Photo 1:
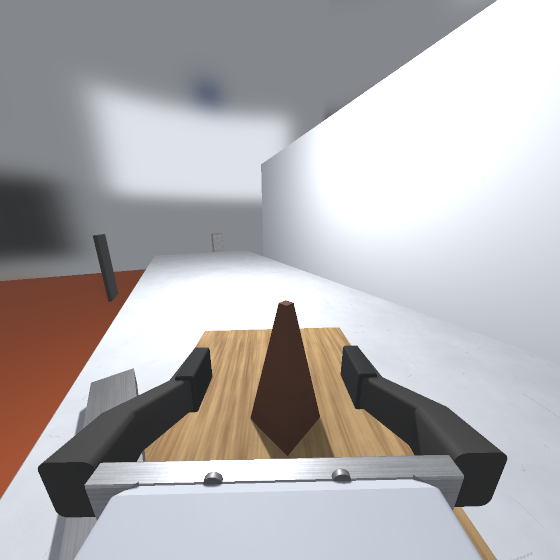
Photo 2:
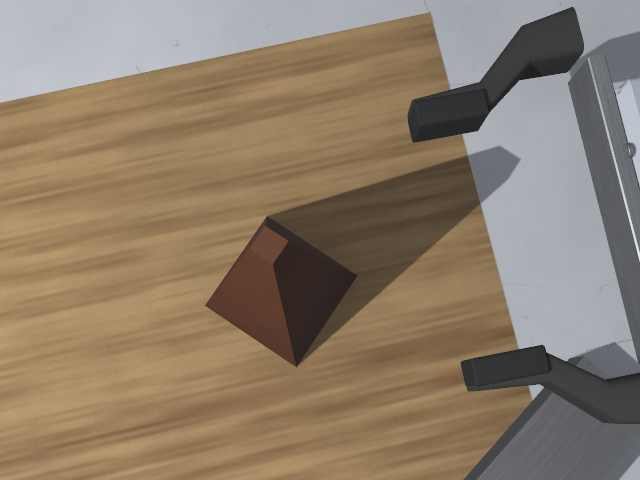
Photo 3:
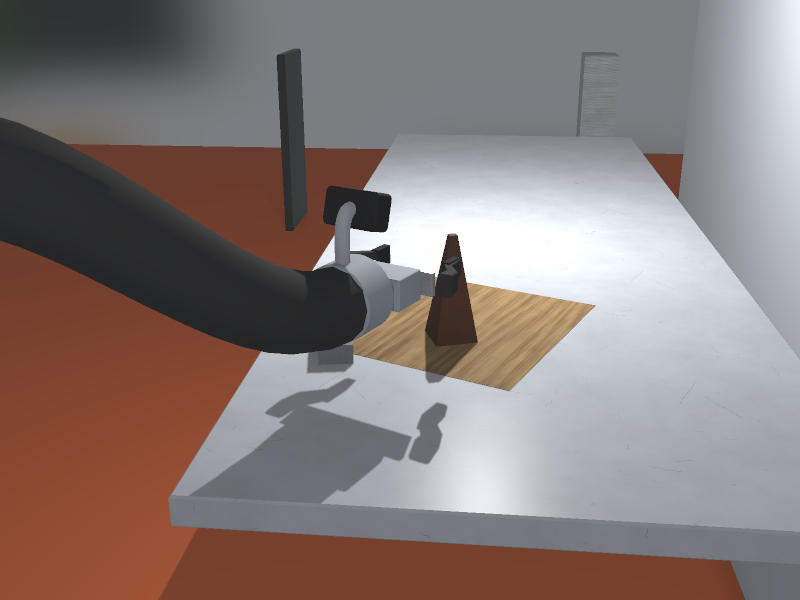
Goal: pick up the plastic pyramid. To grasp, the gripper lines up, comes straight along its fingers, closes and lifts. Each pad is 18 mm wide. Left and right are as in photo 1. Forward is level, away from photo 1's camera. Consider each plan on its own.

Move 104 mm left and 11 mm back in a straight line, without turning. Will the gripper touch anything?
No

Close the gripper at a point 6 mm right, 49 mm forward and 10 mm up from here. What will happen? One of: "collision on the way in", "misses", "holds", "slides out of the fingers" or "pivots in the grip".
slides out of the fingers

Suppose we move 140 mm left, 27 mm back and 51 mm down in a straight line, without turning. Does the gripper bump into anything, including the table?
No

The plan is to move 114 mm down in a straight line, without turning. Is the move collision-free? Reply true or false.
false

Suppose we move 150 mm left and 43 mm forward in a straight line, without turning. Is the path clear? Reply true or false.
true
